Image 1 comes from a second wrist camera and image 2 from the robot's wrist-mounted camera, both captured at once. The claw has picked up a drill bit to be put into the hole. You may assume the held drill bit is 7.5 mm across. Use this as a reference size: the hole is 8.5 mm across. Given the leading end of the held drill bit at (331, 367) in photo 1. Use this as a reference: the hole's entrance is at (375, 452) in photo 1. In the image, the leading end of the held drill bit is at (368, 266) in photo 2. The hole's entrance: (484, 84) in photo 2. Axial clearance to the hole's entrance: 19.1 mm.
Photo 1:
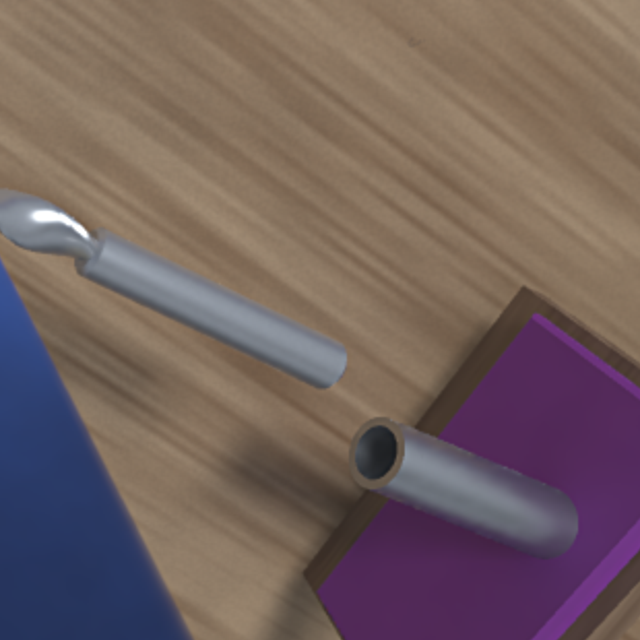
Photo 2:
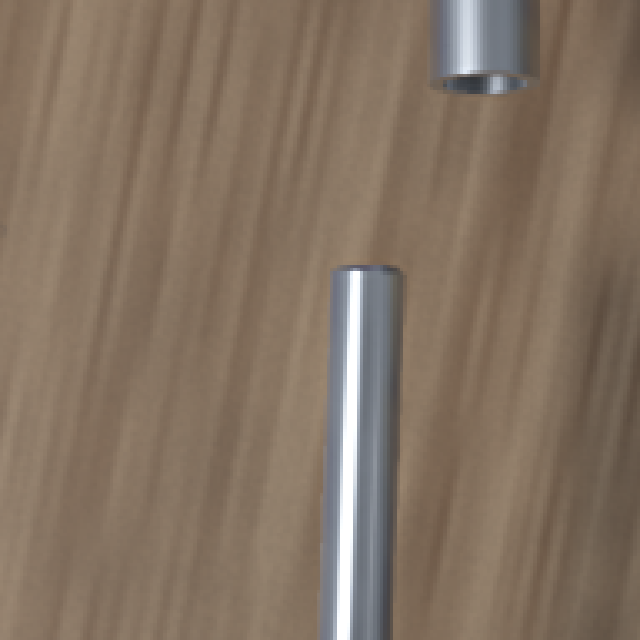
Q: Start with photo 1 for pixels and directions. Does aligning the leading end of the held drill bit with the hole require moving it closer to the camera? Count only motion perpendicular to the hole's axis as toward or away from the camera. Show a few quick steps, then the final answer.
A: Photo 1: leading end at (331, 367), hole at (375, 452)
Photo 2: leading end at (368, 266), hole at (484, 84)
Let g be the gap along the axis, d the offset away from photo 1's camera, and s the offset downward in photo 1
s ≈ -9.2 mm
In photo 1 it looks 8.5 mm out along the axis: 0.77 g + 0.63 d + 0.02 s = 8.5
In photo 2 it looks 17.3 mm out along the axis: 0.98 g + 0.2 d - 0.06 s = 17.3
Solving: g = 19.0 mm, d = -9.5 mm
Answer: No
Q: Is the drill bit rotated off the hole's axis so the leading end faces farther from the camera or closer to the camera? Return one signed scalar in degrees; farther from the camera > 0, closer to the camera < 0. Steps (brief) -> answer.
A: If it were straight, the drill bit would be seen about 54° from end-on
It's seen about 55° from end-on
Its rear end leans 55 - 54 = 1° farther from the camera, so its leading end points closer to the camera
Answer: -1
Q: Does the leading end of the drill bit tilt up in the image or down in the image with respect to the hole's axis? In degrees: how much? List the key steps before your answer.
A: Leading end at (331, 367)
50 mm back along its center line: (25, 220)
If it were straight, that would be at (20, 235)
The difference has a component of 16.0 px up in the image
At about 7.25 px/mm, that's 16.0 / 7.25 = 2.2 mm
Its rear end leans asin(2.2 / 50) = 3° that way, so its leading end points down in the image
Answer: Down, 3 degrees
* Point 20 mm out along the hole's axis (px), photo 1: (264, 406)
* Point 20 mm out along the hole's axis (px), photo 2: (484, 280)
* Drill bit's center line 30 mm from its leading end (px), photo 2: (357, 570)
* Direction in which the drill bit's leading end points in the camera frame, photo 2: [0.03, -1.00, -0.03]
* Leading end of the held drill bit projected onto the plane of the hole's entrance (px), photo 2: (368, 72)
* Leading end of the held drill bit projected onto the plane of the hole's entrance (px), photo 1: (443, 414)
